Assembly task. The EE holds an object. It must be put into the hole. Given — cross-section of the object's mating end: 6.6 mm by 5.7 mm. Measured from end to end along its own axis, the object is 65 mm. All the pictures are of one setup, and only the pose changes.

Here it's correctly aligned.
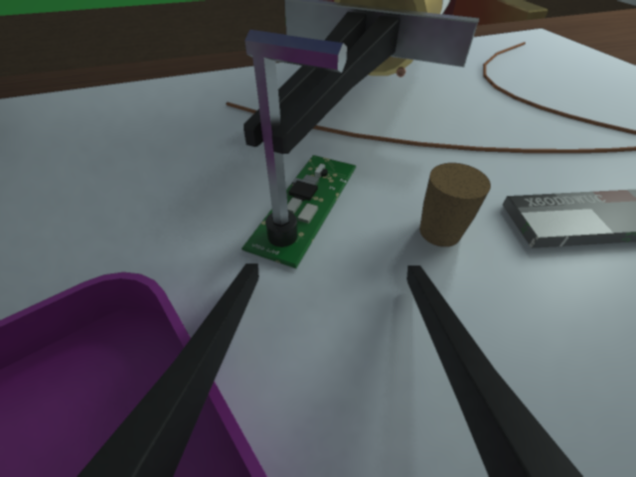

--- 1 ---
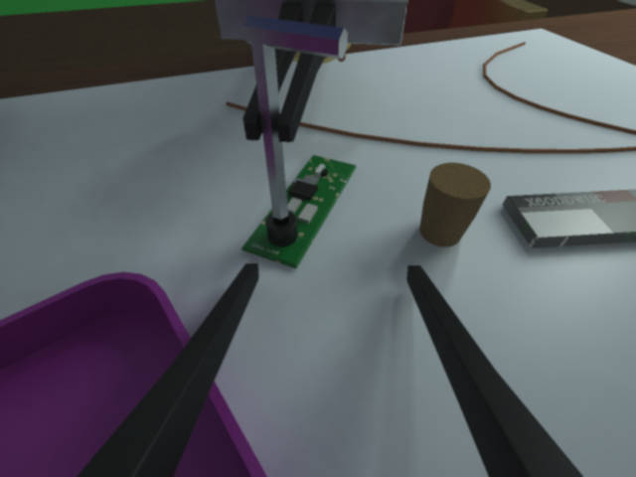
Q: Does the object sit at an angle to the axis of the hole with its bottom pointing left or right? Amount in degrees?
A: 0 deg

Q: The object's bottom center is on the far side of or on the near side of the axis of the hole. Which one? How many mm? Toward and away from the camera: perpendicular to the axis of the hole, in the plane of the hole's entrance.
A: 0.0 mm

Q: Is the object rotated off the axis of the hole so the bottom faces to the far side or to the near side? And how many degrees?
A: 0 deg

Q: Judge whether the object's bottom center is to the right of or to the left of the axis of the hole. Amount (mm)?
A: 0.0 mm
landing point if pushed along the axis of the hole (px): (281, 220)
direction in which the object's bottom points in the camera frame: [0.00, 0.68, 0.73]

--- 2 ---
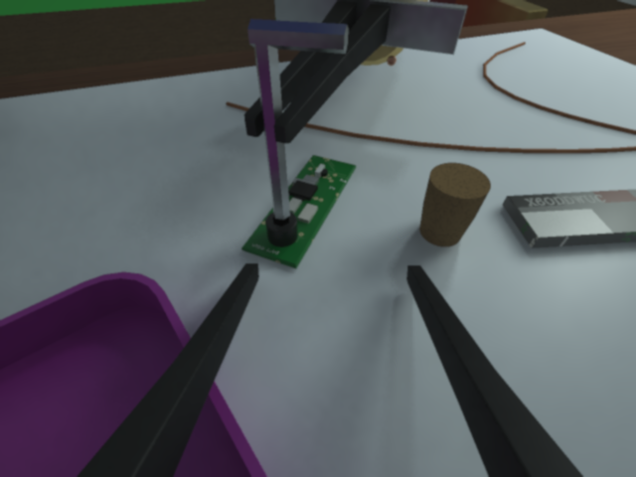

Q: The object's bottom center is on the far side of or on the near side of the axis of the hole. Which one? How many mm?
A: 1.2 mm to the far side

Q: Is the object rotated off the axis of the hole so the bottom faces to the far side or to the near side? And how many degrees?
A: 3 deg to the near side

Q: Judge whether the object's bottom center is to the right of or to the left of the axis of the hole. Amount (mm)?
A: 0.5 mm right
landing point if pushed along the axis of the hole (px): (282, 217)
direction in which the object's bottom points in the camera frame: [0.00, 0.72, 0.70]

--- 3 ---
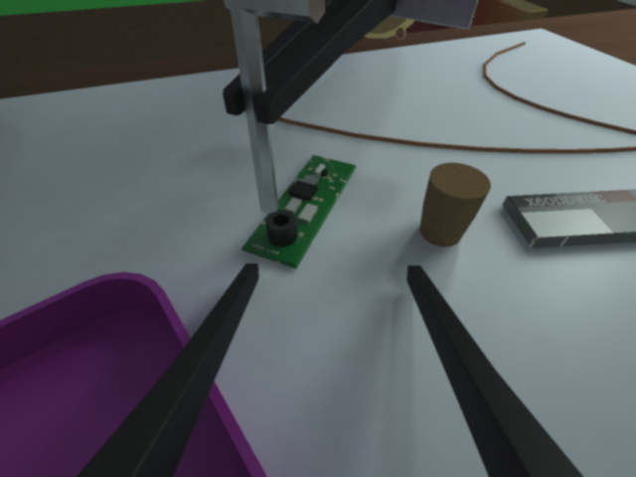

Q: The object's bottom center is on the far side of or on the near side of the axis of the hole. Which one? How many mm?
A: 4.8 mm to the near side

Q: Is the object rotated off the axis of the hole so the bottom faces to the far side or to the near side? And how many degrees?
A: 6 deg to the near side

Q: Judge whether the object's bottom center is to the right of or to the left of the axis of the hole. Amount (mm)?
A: 3.7 mm left
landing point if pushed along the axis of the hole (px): (272, 229)
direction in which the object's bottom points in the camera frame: [0.01, 0.75, 0.66]

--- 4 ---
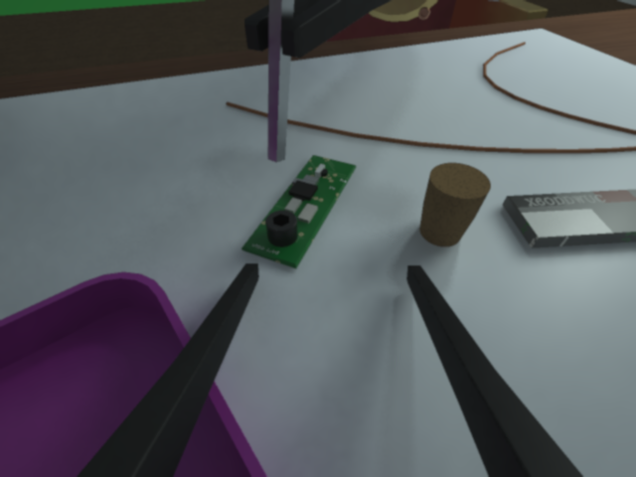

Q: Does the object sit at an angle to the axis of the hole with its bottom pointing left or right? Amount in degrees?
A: 6 deg left

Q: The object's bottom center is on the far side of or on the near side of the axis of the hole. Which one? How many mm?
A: 1.2 mm to the far side

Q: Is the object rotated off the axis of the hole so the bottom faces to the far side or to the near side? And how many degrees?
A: 2 deg to the far side

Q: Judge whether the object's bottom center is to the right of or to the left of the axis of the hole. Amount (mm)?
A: 0.5 mm right
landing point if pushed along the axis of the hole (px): (282, 217)
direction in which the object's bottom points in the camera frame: [-0.12, 0.66, 0.74]
